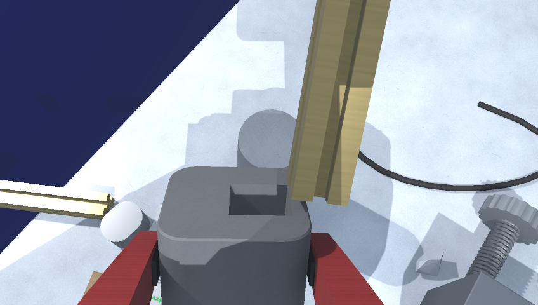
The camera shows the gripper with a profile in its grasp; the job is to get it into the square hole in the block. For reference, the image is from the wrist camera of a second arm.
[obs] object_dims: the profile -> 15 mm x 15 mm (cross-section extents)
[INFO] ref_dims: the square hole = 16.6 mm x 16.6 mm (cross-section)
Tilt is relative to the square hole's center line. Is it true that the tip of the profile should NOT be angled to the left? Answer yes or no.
yes
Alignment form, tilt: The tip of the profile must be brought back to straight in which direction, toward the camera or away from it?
The tip must be brought back 9° away from the camera.
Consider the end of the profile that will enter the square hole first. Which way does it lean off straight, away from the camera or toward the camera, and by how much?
Toward the camera, 9°
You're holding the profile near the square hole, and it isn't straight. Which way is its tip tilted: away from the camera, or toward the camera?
toward
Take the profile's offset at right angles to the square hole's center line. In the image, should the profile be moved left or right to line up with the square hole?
Left
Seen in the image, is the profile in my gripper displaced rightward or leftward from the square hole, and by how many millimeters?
Rightward, 15.1 mm
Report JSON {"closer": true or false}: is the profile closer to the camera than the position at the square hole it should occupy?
{"closer": false}
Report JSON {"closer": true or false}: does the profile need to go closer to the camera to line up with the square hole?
{"closer": true}
